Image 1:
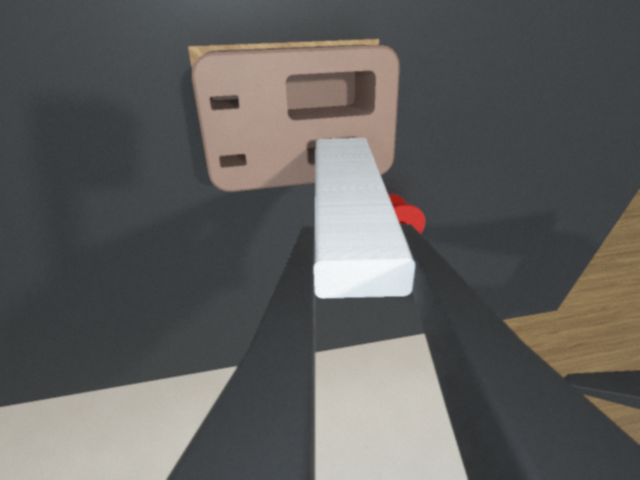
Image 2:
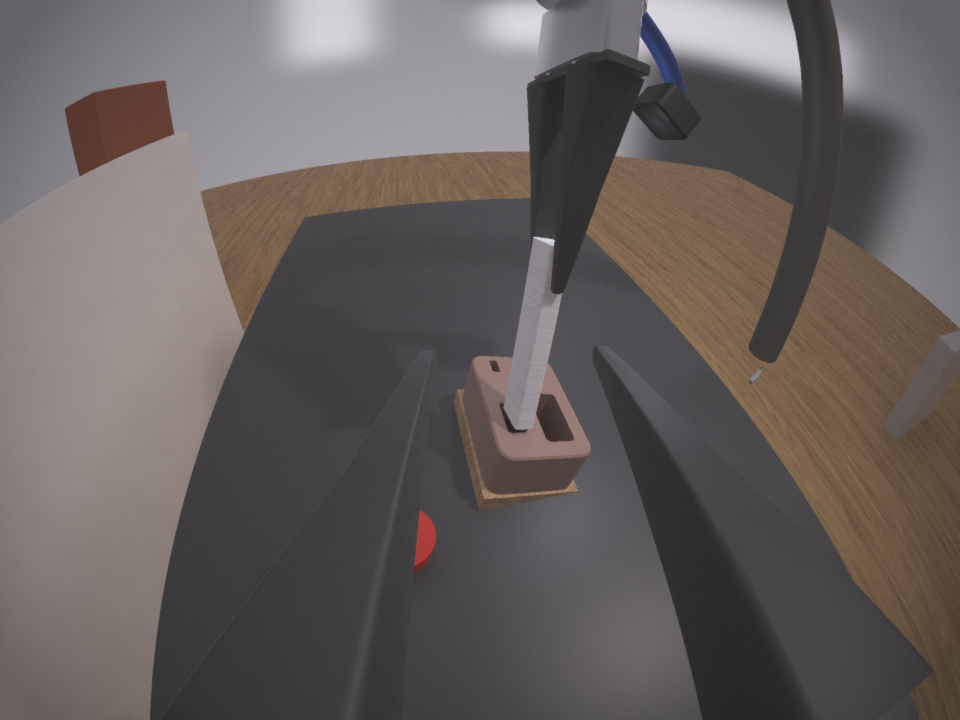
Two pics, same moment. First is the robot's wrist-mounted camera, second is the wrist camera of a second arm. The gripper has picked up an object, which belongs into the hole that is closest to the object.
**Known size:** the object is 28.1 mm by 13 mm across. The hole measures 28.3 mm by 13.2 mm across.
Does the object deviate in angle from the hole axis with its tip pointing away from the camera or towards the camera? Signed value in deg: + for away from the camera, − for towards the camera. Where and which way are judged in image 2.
-9
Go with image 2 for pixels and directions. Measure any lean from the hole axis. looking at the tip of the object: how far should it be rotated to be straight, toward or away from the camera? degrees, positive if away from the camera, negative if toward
+9°
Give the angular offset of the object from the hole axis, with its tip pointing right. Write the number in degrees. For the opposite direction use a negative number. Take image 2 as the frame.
9
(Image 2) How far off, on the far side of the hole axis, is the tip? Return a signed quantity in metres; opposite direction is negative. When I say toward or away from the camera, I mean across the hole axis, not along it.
-0.0027
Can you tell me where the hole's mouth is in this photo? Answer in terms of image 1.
(332, 151)
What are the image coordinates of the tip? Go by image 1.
(341, 150)
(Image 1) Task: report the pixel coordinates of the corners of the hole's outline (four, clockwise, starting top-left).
(307, 141), (357, 137), (356, 160), (308, 165)
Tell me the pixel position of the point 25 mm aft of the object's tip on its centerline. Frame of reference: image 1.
(344, 165)
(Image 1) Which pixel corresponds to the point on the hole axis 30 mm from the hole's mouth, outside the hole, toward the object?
(347, 166)
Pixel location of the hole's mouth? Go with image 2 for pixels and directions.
(512, 416)
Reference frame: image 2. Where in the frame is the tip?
(517, 417)
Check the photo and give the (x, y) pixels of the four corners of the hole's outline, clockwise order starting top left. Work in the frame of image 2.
(499, 402), (516, 402), (527, 431), (509, 431)
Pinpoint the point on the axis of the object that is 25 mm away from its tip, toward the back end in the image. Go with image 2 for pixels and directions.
(524, 385)
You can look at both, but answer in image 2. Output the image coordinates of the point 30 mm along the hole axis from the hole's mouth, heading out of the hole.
(525, 384)
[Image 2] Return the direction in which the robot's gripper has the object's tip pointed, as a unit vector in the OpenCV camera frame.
[-0.13, 0.89, 0.43]
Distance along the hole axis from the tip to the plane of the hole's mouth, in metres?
0.0033 m
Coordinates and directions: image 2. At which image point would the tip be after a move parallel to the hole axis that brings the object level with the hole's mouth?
(516, 420)
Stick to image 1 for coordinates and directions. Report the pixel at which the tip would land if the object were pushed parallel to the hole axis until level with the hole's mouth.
(339, 148)
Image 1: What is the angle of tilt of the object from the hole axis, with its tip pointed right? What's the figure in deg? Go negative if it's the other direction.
12
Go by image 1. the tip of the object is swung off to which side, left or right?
right
